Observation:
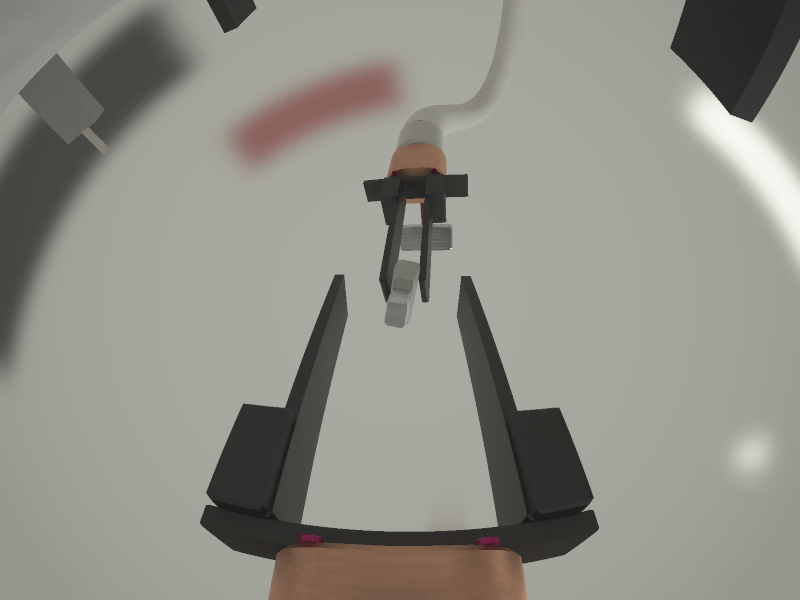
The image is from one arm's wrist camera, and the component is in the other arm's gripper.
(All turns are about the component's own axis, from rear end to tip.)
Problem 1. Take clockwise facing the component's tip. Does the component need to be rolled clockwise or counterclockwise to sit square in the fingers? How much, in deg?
Counterclockwise, 13°
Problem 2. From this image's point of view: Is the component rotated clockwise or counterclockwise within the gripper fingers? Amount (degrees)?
Clockwise, 13°
